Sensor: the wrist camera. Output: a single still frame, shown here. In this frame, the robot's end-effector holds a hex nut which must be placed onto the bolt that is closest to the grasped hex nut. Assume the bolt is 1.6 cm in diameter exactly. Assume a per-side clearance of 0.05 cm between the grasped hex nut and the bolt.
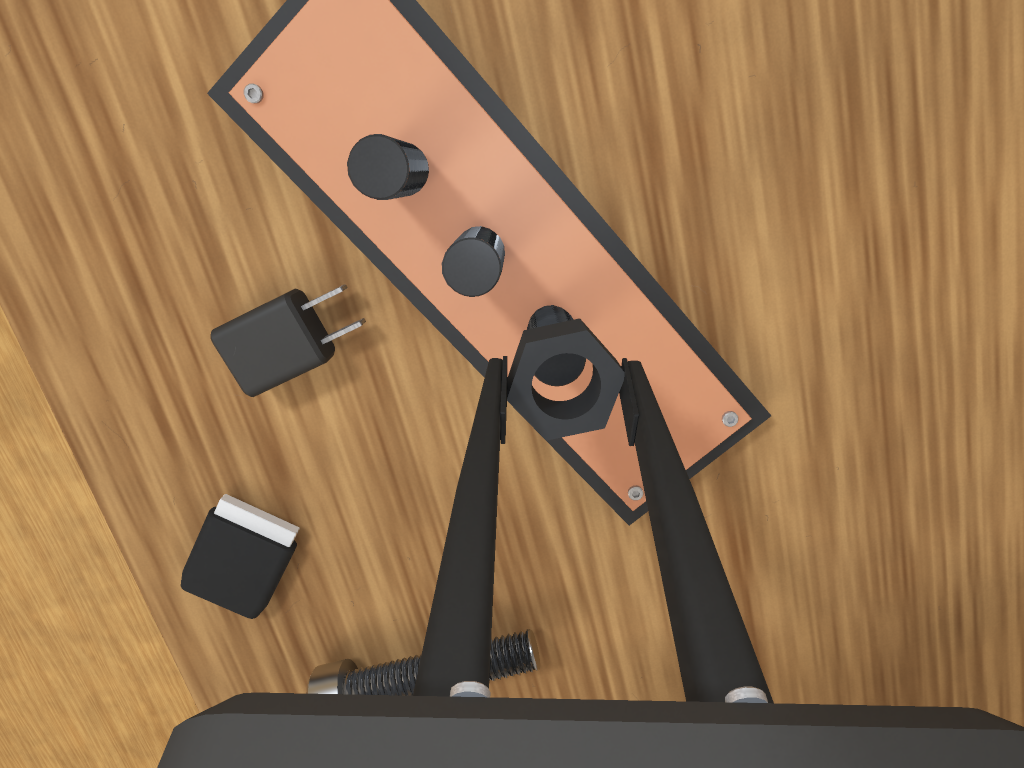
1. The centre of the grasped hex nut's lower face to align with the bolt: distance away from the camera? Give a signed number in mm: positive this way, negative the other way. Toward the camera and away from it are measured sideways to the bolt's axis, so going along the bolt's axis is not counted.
-1.4
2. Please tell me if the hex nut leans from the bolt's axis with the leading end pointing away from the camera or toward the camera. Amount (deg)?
toward, 0.8°
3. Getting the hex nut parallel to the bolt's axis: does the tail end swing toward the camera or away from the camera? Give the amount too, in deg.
toward, 0.8°
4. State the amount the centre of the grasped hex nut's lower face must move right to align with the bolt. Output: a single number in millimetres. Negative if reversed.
-0.2
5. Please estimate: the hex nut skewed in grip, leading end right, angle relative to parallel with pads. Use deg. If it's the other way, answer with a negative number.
-2.3
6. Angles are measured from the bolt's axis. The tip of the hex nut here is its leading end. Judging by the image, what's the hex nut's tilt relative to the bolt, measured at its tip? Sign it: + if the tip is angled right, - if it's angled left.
-2.2°
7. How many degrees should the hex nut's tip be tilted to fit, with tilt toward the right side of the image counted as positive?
2.2°
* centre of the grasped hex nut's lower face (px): (560, 370)
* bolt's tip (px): (557, 359)
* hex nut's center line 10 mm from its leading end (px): (564, 382)
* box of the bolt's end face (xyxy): [531, 334, 584, 385]
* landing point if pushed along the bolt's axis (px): (559, 364)
